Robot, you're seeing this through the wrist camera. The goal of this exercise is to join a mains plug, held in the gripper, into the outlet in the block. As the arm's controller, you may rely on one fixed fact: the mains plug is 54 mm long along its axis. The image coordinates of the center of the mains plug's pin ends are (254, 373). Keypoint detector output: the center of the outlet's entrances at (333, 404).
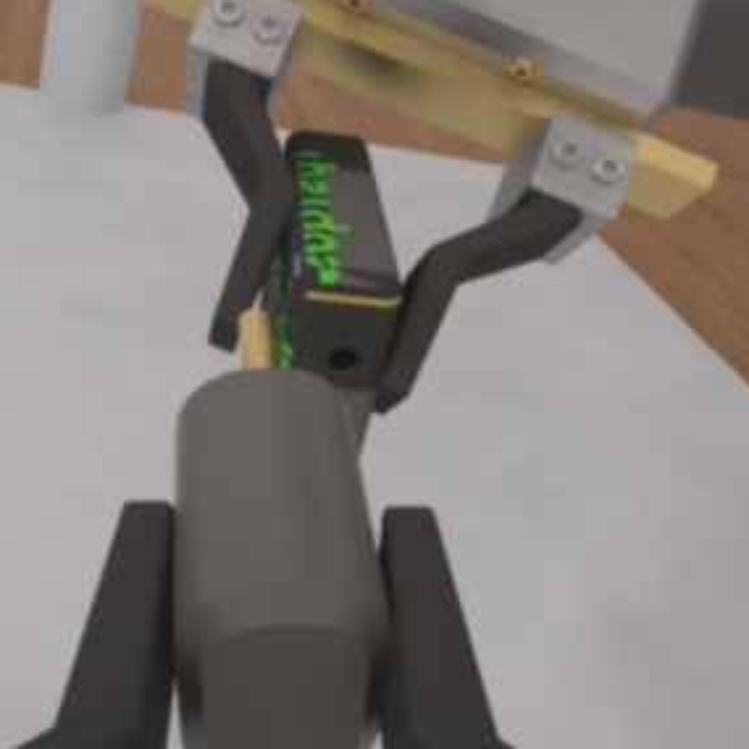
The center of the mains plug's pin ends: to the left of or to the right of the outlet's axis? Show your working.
Leading end at (254, 373), outlet at (333, 404)
Gap along the axis ≈ 25.8 mm
Pushed straight in, it lands at (252, 280)
Its miss has a component of 70.9 px left
Scale that way ≈ 5.82 px/mm
Offset = 70.9 / 5.82 = 12.2 mm
=> Left

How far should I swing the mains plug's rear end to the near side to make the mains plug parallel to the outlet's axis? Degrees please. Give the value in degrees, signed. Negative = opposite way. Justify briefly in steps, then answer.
Leading end at (254, 373)
50 mm back along its center line: (280, 679)
If it were straight, that would be at (258, 662)
The difference has a component of 19.5 px to the far side
At about 6.14 px/mm, that's 19.5 / 6.14 = 3.2 mm
Its rear end leans asin(3.2 / 50) = 4° that way, so its leading end points to the near side
=> 4

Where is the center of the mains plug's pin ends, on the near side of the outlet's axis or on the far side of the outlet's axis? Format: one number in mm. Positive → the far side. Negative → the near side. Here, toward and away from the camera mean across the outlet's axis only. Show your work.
Leading end at (254, 373), outlet at (333, 404)
Gap along the axis ≈ 25.8 mm
Pushed straight in, it lands at (252, 280)
Its miss has a component of 129.2 px to the near side
Scale that way ≈ 4.78 px/mm
Offset = 129.2 / 4.78 = 27.0 mm
=> -27.0

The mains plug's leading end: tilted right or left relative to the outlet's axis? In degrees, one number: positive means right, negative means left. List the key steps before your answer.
Leading end at (254, 373)
50 mm back along its center line: (280, 679)
If it were straight, that would be at (258, 662)
The difference has a component of 19.2 px right
At about 9.69 px/mm, that's 19.2 / 9.69 = 2.0 mm
Its rear end leans asin(2.0 / 50) = 2° that way, so its leading end points left
=> -2

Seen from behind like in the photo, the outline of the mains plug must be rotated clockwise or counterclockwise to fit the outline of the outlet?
clockwise
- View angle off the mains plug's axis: 40 deg
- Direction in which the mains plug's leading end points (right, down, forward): [-0.05, -0.63, 0.77]
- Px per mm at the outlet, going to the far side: 4.4
